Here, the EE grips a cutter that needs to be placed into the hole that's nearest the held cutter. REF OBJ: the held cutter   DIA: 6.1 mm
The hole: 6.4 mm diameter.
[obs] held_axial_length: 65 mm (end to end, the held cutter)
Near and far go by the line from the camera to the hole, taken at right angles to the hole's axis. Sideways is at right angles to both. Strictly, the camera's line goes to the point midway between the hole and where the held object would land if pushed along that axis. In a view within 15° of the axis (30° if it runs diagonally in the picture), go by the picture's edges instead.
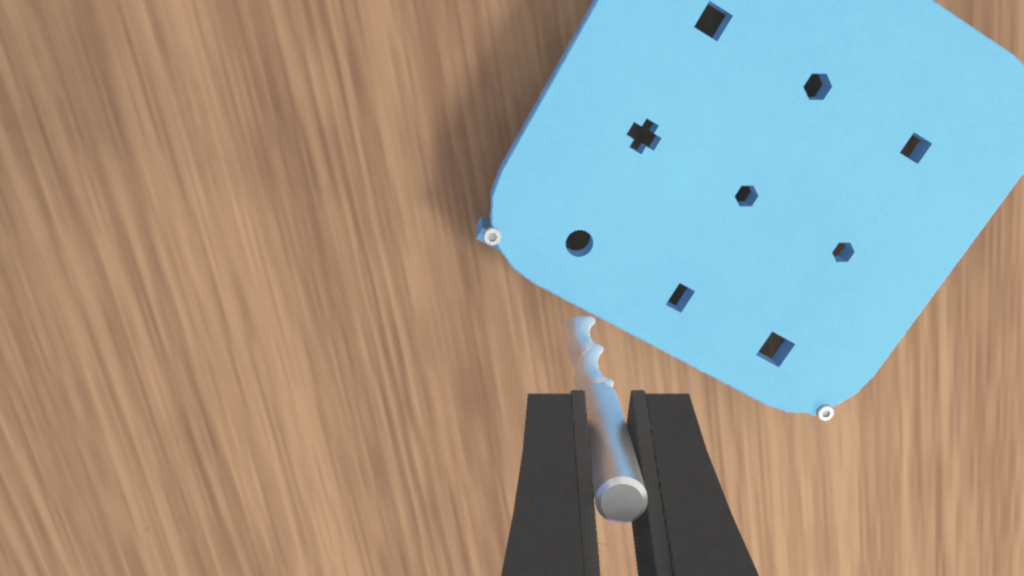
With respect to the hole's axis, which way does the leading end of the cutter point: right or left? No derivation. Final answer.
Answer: right
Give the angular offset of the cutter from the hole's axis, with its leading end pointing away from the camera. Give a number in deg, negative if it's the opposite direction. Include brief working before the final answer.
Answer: If it were straight, the cutter would be seen about 22° from end-on
It's seen about 19° from end-on
Its rear end leans 22 - 19 = 3° closer to the camera, so its leading end points farther from the camera
Final answer: 3
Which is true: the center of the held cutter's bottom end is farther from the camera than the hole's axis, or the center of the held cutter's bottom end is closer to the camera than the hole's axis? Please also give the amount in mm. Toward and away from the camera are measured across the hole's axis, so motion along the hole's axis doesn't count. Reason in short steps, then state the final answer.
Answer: Leading end at (579, 323), hole at (579, 243)
Gap along the axis ≈ 38.2 mm
Pushed straight in, it lands at (557, 264)
Its miss has a component of 10.1 px farther from the camera
Scale that way ≈ 4.16 px/mm
Offset = 10.1 / 4.16 = 2.4 mm
Final answer: farther, 2.4 mm
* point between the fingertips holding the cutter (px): (604, 419)
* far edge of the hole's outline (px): (584, 255)
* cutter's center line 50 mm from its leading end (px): (607, 443)
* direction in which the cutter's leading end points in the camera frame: [0.00, -0.28, 0.96]
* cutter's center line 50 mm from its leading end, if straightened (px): (629, 458)
